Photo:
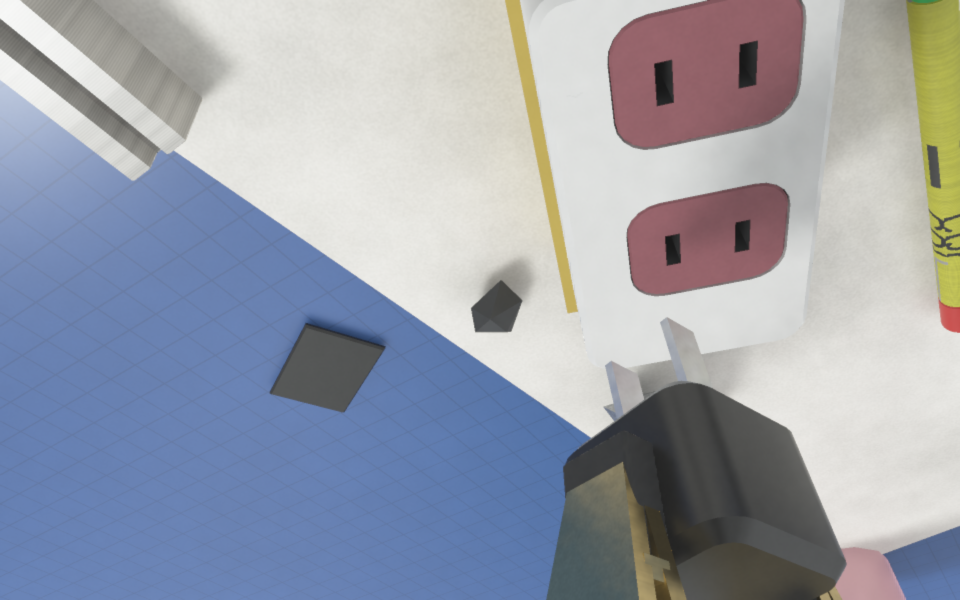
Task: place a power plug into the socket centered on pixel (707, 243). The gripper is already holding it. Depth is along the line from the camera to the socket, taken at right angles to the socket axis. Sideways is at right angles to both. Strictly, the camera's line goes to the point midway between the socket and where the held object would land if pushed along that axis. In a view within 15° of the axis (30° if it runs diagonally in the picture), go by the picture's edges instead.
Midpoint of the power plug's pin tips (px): [647, 347]
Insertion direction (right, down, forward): [-0.06, -0.69, 0.72]
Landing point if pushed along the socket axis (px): [622, 259]
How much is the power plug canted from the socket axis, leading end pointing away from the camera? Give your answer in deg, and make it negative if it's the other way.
0
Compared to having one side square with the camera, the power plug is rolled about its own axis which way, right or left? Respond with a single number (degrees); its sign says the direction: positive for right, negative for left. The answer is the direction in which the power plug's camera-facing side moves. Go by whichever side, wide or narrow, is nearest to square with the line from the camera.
-34
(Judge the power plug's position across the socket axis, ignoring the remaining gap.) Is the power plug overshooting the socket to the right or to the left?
left
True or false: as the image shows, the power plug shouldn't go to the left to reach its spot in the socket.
True
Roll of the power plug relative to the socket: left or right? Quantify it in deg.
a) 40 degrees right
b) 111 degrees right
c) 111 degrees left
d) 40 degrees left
d
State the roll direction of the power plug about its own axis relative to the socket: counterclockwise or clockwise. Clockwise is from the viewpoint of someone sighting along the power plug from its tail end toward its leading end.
Counterclockwise
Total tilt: 0 degrees
